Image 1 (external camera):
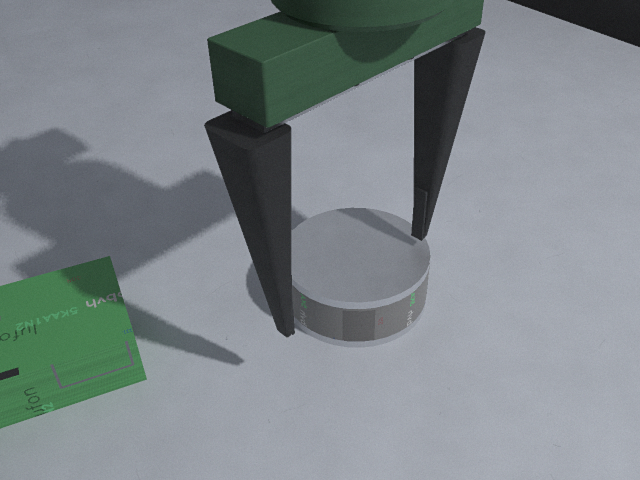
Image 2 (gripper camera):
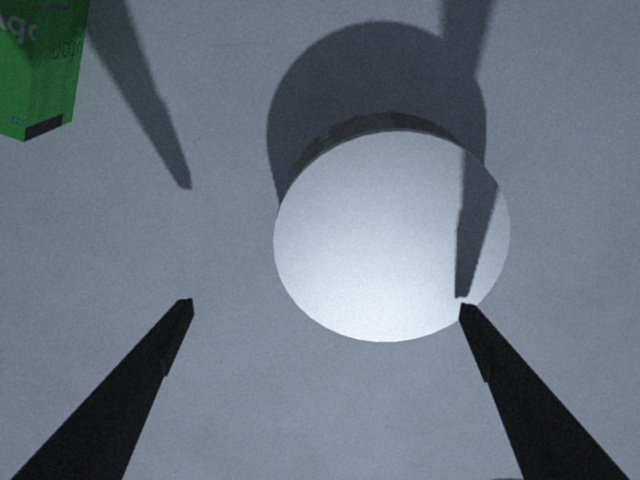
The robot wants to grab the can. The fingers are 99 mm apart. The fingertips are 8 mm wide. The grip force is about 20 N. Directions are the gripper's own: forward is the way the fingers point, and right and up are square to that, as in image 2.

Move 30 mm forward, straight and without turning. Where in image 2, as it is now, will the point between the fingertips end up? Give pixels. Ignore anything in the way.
[326, 267]

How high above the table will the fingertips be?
11 mm

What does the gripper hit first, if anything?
The can
